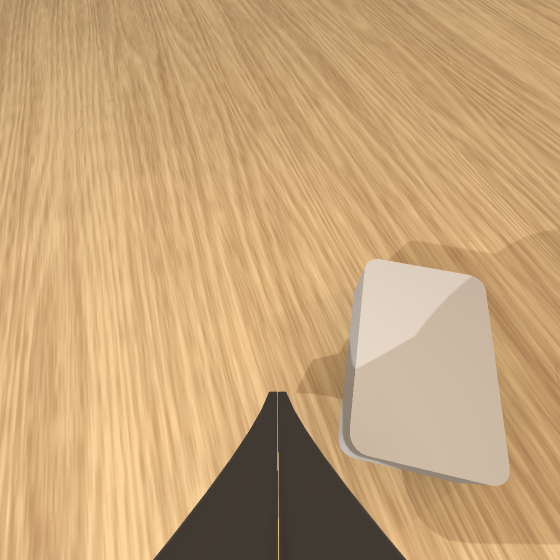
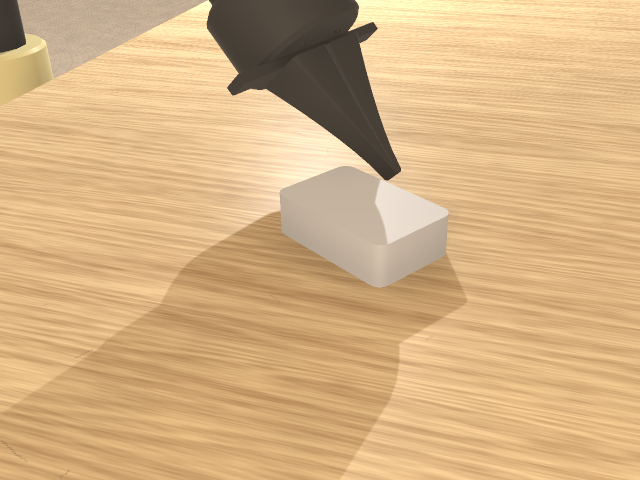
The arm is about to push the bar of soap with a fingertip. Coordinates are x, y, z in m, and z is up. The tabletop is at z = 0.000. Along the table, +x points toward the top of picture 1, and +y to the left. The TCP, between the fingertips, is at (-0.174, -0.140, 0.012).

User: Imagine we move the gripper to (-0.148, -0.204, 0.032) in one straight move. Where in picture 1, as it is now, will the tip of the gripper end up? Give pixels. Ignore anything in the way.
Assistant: (445, 317)

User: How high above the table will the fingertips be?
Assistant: 0.032 m

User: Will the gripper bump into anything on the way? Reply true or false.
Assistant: true

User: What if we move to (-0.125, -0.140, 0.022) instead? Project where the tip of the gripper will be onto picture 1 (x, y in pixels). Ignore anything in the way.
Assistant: (278, 279)

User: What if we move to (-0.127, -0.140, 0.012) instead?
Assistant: (277, 294)
